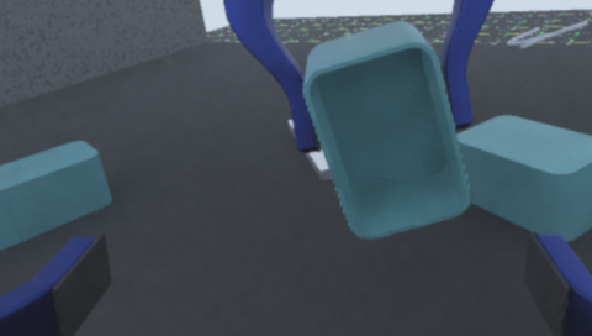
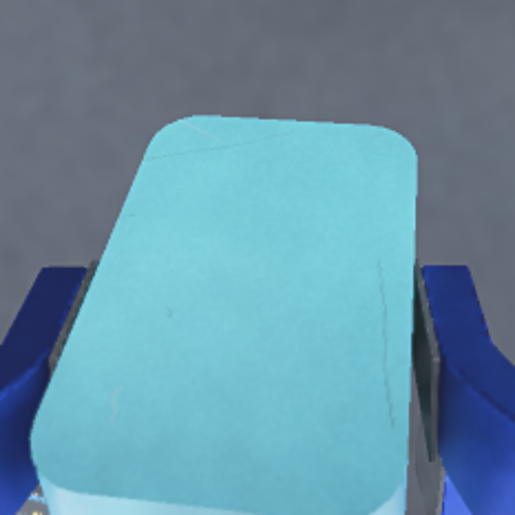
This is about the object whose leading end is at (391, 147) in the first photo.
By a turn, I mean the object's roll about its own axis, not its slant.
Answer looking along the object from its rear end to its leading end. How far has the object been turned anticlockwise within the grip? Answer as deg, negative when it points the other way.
-7.1
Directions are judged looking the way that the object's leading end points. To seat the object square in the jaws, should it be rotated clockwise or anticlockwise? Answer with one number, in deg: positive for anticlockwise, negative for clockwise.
7.1
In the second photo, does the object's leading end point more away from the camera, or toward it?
Away
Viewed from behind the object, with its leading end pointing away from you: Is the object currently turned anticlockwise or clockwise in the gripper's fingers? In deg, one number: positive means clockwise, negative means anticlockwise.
7.1
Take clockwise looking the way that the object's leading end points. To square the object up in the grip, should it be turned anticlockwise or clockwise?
Anticlockwise
